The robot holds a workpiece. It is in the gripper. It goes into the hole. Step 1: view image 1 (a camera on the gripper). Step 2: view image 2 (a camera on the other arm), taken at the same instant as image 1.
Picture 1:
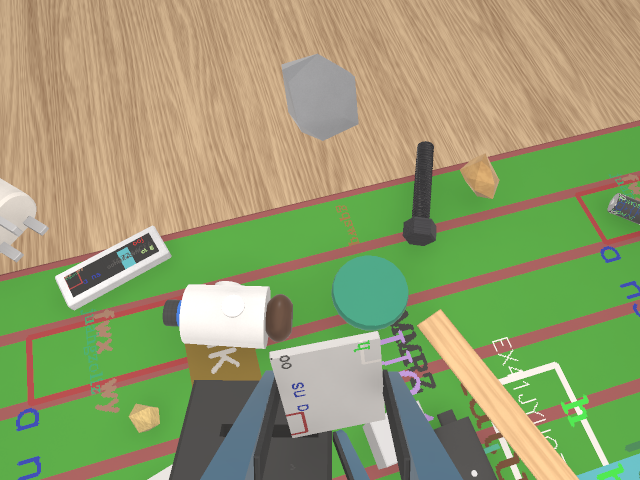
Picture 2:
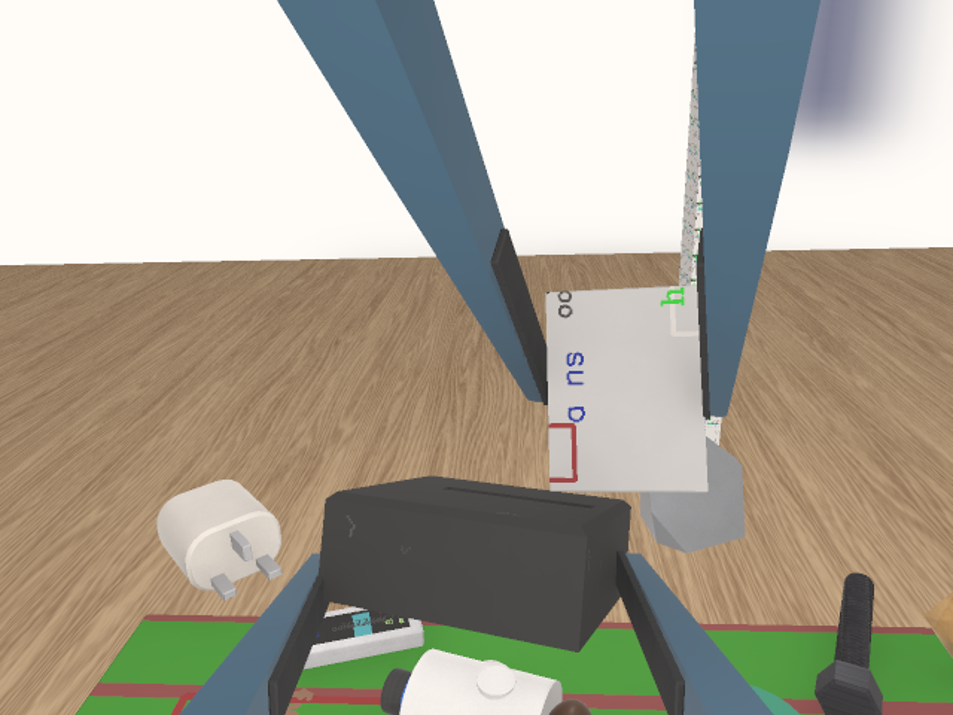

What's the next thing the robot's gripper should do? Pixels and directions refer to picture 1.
Tilt the workpiece's tail end 5.9° right, pivoting on its leading end. Turn it 9.5° clockwise, as seen from its tail end. Move the workpiece 1.78 cm left and 0.21 cm away from the camera. Then push it straight in.
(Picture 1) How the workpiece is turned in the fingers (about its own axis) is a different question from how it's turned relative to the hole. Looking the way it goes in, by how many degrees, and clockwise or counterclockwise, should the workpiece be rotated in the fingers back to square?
It should be rotated 9.4° clockwise back to square.
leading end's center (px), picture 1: [338, 425]
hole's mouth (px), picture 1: [269, 430]
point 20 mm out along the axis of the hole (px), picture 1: [262, 384]
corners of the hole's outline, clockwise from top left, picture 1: [221, 423], [318, 424], [318, 437], [219, 436]
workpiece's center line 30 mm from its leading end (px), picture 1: [325, 350]
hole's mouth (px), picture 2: [516, 497]
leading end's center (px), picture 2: [627, 491]
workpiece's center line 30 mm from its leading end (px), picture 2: [621, 301]
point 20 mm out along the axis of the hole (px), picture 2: [526, 376]
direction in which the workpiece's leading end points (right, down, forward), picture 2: [0.01, 1.00, -0.09]
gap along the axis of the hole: 0.31 cm
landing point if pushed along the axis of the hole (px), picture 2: [625, 511]
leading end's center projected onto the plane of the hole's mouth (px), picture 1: [338, 432]
